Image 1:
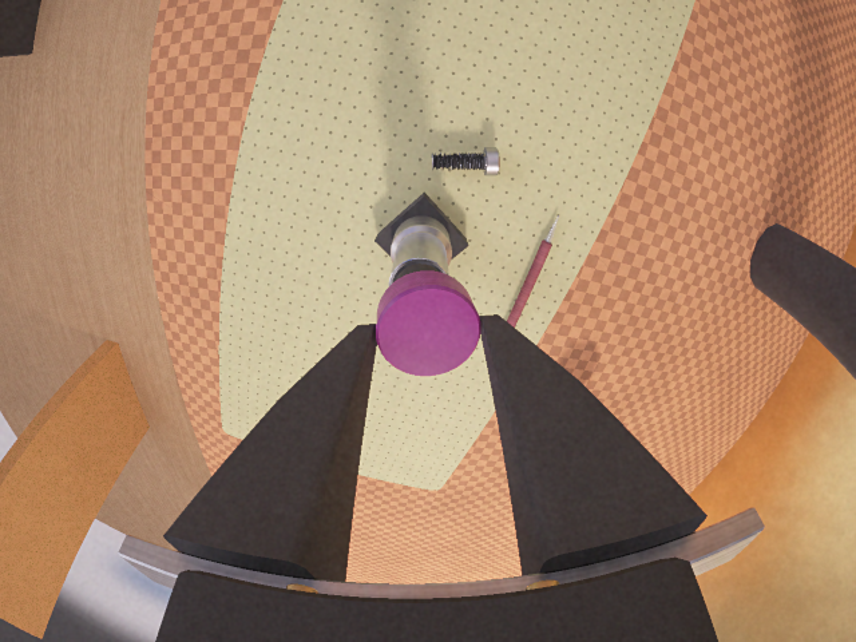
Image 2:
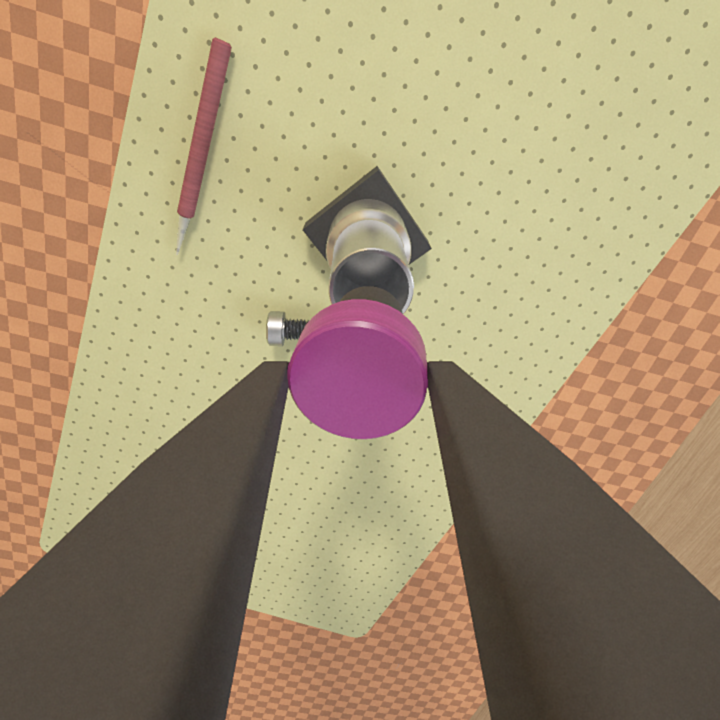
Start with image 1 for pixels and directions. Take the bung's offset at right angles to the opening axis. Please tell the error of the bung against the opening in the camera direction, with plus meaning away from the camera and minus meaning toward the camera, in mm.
-5.3 mm
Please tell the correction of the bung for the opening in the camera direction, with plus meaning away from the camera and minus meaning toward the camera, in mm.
+5.3 mm
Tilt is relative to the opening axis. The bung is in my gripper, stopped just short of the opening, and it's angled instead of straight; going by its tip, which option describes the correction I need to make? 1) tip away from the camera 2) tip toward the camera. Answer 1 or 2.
2
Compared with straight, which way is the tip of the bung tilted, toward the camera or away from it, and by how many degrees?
Away from the camera, 2°
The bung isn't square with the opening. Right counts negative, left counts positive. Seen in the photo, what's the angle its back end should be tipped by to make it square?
6°
